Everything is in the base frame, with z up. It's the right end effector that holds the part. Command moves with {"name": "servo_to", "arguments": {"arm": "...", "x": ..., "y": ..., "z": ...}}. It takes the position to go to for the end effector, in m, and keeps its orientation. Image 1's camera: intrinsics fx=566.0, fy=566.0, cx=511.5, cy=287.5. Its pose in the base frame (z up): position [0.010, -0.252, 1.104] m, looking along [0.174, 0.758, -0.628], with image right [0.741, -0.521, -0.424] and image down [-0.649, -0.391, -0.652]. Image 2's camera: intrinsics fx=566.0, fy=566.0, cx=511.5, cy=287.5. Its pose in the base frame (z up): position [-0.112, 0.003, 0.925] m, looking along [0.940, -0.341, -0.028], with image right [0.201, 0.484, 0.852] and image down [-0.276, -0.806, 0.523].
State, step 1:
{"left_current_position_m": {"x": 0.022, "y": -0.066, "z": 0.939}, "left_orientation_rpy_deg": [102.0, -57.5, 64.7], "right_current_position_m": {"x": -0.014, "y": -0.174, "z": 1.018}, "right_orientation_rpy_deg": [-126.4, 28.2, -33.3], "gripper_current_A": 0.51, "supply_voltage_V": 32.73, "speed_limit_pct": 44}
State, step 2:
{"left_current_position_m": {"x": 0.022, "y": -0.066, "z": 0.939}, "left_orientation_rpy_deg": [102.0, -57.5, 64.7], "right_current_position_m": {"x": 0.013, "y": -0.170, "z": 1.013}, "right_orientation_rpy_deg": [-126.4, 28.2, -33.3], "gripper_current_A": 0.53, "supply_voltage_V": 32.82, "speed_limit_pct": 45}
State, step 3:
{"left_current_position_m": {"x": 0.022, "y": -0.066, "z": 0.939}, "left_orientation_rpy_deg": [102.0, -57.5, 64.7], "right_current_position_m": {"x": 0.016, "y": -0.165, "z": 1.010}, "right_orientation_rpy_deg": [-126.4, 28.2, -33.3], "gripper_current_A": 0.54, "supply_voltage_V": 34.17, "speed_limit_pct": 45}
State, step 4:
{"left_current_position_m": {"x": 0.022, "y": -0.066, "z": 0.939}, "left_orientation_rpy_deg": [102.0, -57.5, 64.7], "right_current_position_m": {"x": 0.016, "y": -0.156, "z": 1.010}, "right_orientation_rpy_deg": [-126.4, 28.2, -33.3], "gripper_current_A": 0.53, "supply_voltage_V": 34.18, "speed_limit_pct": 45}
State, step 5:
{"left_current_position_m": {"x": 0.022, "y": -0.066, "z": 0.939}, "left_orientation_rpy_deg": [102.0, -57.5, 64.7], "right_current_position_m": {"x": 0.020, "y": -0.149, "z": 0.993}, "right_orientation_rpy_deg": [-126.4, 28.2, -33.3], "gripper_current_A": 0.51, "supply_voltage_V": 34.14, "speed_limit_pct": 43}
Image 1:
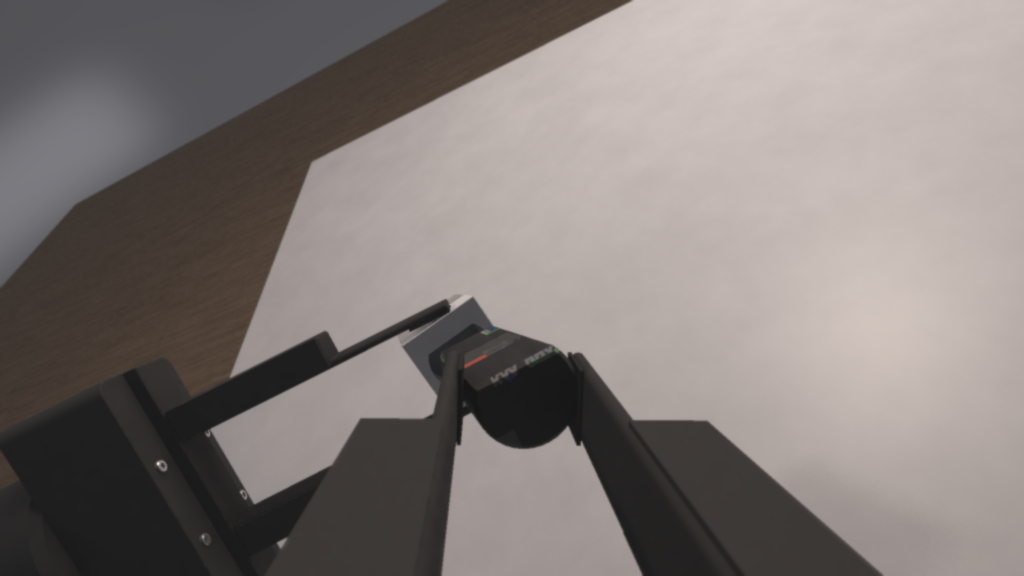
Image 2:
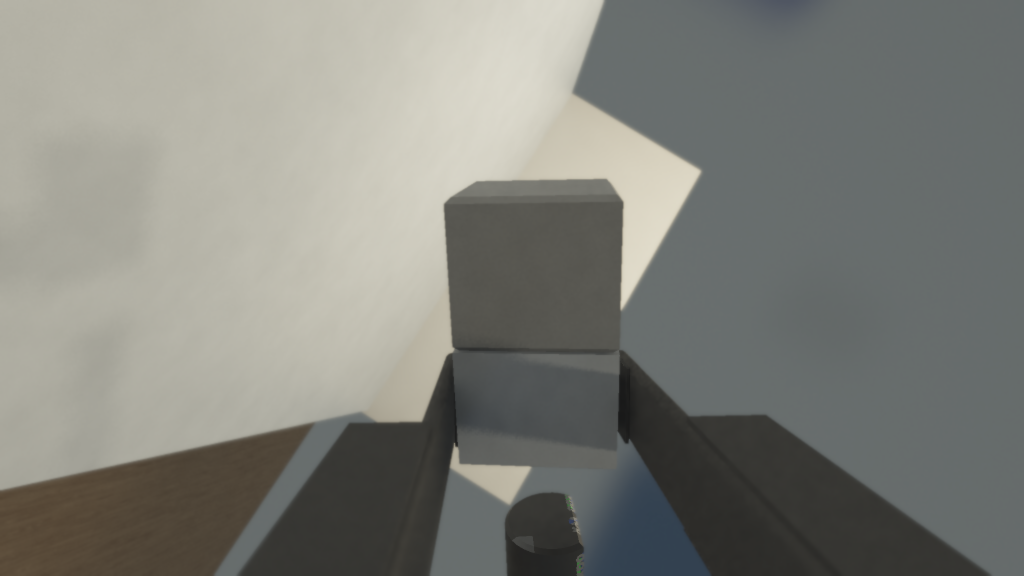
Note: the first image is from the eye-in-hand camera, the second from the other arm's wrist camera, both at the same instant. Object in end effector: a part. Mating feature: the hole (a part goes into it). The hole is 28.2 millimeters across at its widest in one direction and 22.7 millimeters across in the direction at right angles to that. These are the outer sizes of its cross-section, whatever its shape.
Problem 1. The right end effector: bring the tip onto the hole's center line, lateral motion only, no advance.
{"name": "servo_to", "arguments": {"arm": "right", "x": 0.018, "y": -0.150, "z": 0.991}}
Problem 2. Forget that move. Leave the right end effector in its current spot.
{"name": "servo_to", "arguments": {"arm": "right", "x": 0.020, "y": -0.149, "z": 0.993}}
